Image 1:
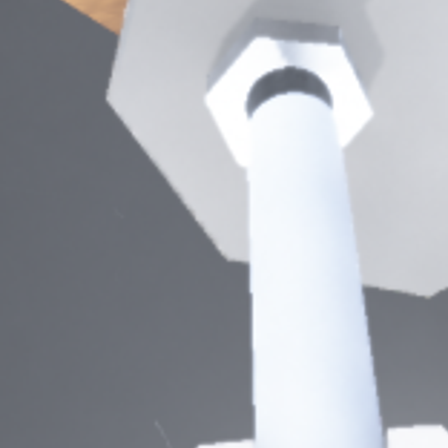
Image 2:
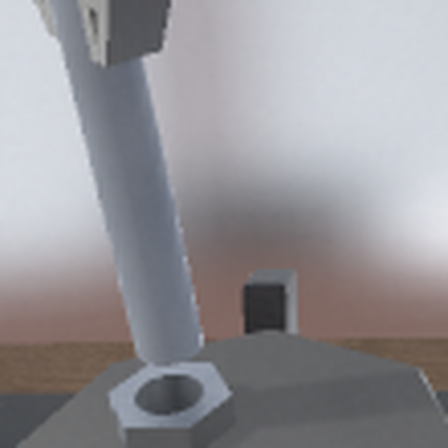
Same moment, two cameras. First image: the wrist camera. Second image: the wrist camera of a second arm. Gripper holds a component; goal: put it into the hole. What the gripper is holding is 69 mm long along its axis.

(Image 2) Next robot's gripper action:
Move the component 2 mm left. Then push it straight in.

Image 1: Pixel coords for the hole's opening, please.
(289, 106)

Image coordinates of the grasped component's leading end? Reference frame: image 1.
(293, 132)

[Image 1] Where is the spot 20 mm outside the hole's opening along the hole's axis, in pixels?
(293, 192)

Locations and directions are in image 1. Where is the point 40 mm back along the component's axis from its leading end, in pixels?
(312, 364)

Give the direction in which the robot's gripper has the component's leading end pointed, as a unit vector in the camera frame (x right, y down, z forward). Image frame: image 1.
[-0.09, -0.44, 0.89]

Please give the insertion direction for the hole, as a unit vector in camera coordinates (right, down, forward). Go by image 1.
[-0.07, -0.40, 0.91]

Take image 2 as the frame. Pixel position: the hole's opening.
(169, 394)

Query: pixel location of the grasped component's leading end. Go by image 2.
(169, 345)

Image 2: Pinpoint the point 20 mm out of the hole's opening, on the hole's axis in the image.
(149, 291)

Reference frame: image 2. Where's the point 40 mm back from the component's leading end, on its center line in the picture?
(119, 127)

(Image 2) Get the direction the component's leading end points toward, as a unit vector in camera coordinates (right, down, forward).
[0.23, 0.74, 0.64]

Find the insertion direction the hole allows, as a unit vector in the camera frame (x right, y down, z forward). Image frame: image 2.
[0.20, 0.76, 0.62]

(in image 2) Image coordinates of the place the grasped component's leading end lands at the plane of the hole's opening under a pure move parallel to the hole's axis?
(178, 391)

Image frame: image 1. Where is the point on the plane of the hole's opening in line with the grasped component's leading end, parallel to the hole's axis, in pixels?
(291, 95)

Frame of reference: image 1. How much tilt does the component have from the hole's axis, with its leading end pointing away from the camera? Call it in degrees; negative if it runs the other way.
-2

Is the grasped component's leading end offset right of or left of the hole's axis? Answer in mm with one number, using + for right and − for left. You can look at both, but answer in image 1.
0
